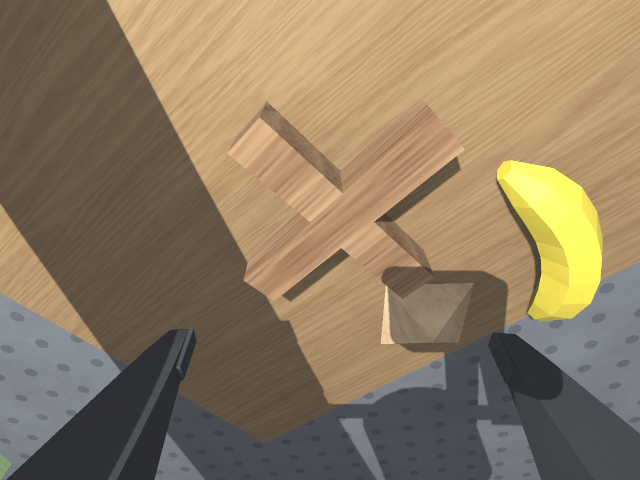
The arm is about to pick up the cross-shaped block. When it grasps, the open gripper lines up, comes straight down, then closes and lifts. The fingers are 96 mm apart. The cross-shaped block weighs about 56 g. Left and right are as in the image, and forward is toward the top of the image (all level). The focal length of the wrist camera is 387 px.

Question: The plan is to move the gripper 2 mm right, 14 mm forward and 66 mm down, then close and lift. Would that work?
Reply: Yes.

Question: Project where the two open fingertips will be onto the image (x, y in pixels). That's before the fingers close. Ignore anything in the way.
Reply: (232, 198) and (447, 202)

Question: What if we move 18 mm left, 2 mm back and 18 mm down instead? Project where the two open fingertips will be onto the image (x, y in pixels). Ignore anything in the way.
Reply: (158, 301) and (420, 305)

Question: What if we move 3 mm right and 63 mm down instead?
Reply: (238, 229) and (446, 232)

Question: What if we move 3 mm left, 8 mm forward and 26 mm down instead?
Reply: (202, 264) and (462, 268)

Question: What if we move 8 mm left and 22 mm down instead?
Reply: (189, 289) and (446, 292)

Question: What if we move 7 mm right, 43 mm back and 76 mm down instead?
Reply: (258, 282) and (432, 284)

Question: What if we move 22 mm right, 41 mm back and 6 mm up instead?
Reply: (270, 421) and (526, 423)

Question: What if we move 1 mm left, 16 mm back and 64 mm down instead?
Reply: (234, 254) and (431, 257)

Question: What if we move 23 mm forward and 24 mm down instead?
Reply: (201, 235) and (480, 239)
